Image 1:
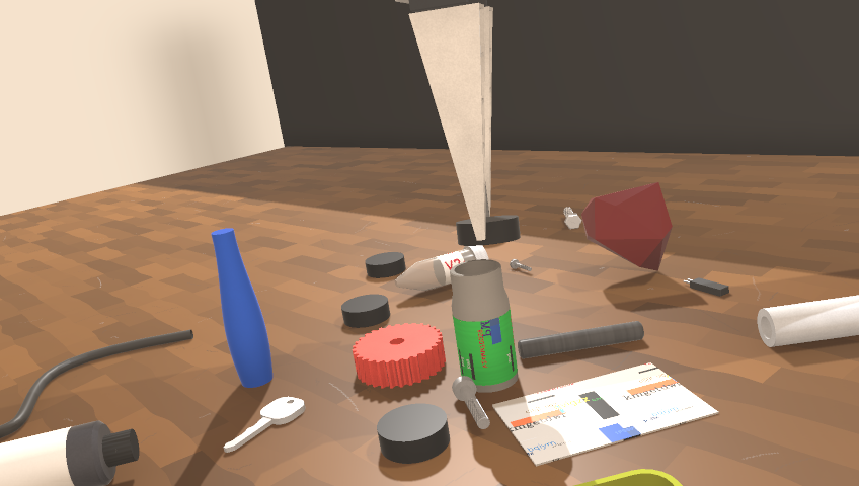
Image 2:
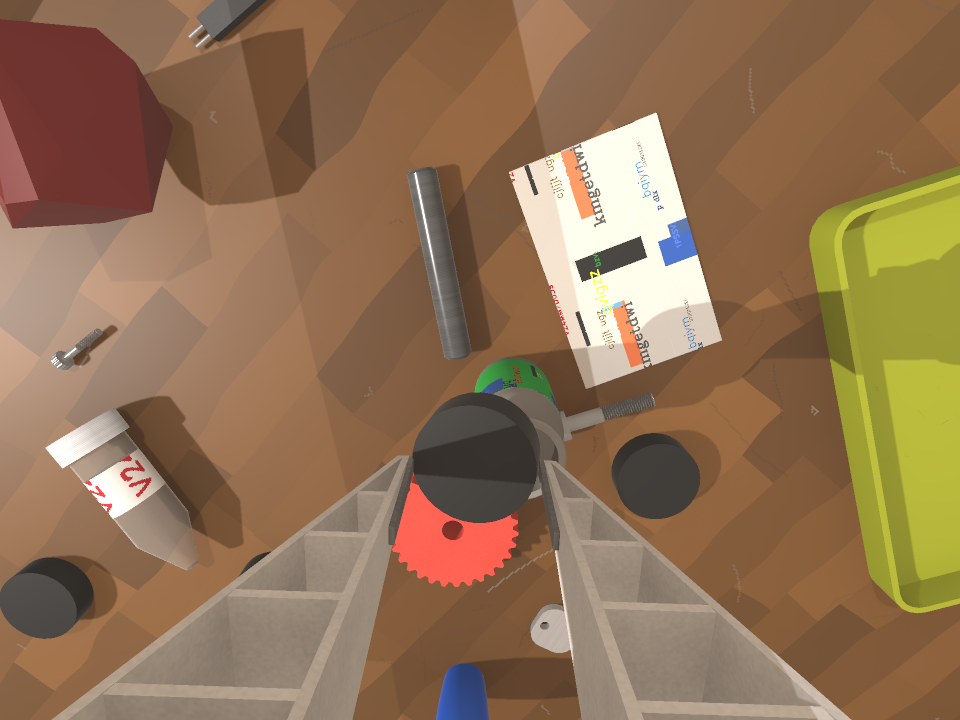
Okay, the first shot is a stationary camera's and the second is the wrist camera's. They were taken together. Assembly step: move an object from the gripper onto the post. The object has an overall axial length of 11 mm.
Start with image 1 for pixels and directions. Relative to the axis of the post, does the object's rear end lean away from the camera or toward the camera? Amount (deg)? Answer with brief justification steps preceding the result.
If it were straight, the object would be seen about 73° from end-on
It's seen about 83° from end-on
Its rear end leans 83 - 73 = 10° away from the camera, so its leading end points toward the camera
So: away, 10 degrees
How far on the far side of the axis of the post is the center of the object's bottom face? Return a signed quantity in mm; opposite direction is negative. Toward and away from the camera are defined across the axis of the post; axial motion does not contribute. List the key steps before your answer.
Image 1: leading end at (489, 240), post at (475, 267)
Image 2: leading end at (481, 448), post at (521, 460)
Let g be the gap along the axis, d the offset away from image 1's camera, and s the offset to the right in image 1
s ≈ 8.7 mm
In image 1 it looks 12.5 mm out along the axis: 0.95 g + 0.32 d = 12.5
In image 2 it looks -10.3 mm across the axis (right is positive): -1.0 d + 0.07 s = -10.3
Solving: g = 9.5 mm, d = 10.9 mm
So: +10.9
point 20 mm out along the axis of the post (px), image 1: (470, 229)
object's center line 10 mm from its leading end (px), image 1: (487, 221)
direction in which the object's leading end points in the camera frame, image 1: [0.12, 0.99, 0.11]
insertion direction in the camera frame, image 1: [0.15, 0.95, 0.28]
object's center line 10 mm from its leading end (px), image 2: (474, 463)
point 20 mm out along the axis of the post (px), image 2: (526, 493)
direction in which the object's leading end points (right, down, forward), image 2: [0.18, -0.25, 0.95]
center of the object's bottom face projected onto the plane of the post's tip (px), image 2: (481, 434)
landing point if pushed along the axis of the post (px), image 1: (491, 258)
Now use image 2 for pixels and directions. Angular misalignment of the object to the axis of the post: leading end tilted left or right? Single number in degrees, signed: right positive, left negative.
+10
